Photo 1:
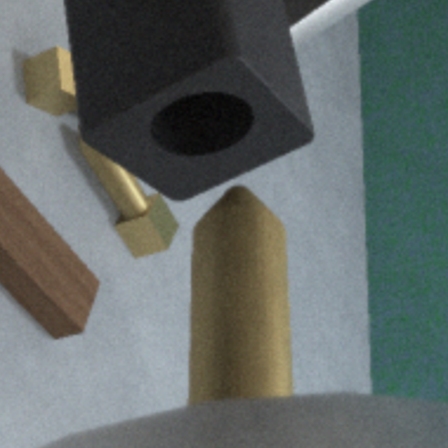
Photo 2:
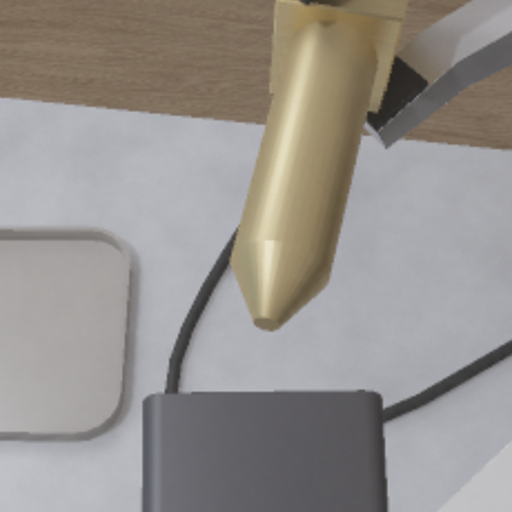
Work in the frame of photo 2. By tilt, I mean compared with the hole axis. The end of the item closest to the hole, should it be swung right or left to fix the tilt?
It should be swung right.
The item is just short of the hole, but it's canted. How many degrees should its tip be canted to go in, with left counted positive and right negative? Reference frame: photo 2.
-14°
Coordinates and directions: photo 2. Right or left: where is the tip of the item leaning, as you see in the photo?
left
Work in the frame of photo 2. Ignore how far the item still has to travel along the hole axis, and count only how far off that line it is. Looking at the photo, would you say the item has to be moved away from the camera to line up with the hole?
Yes
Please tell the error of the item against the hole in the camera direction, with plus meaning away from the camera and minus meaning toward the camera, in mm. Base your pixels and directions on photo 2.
-5 mm
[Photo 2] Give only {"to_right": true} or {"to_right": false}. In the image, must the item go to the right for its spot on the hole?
{"to_right": true}
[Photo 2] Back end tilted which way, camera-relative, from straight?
Away from the camera.
